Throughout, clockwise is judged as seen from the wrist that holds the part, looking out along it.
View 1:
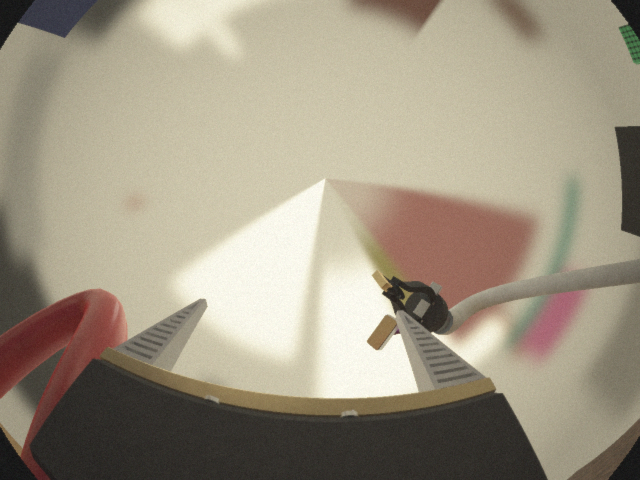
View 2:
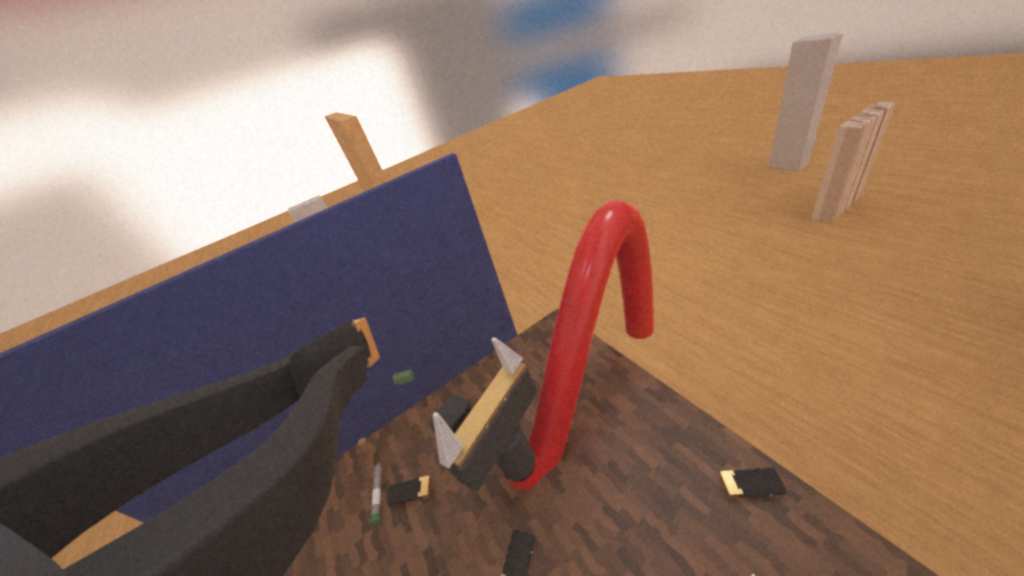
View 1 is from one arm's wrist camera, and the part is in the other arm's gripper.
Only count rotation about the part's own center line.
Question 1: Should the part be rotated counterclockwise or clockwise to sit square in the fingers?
clockwise

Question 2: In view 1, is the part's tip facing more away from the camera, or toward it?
toward
